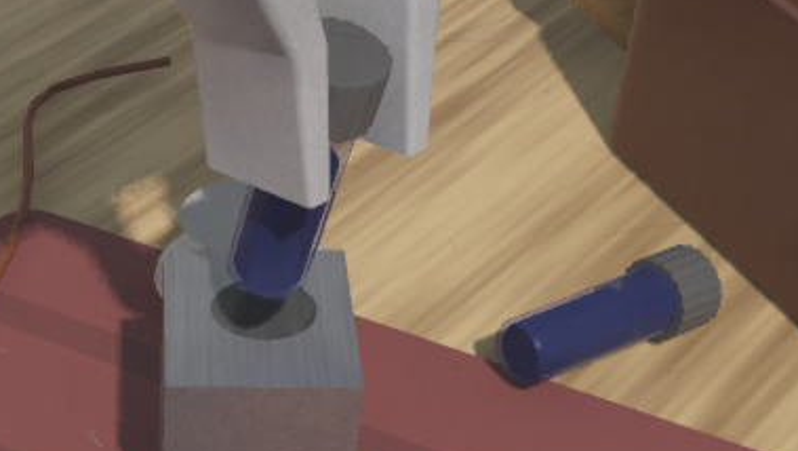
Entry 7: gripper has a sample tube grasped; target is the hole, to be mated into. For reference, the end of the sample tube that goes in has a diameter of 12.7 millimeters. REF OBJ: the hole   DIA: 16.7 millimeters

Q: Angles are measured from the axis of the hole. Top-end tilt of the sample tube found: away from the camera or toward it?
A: The top end is tilted 8° toward the camera.
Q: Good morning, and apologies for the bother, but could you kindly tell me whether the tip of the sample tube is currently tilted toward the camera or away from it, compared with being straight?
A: Away
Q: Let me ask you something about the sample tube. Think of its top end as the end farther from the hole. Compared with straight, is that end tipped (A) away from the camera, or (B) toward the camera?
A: B
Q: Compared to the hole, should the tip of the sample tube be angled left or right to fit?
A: Right.
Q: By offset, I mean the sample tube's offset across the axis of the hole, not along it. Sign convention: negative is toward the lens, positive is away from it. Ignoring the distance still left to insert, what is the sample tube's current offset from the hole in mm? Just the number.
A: -1.1
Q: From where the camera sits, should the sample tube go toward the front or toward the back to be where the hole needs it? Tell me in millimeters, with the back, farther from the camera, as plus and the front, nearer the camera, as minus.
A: +1.1 mm
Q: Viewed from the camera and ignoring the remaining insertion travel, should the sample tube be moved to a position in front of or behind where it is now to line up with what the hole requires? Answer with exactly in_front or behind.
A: behind
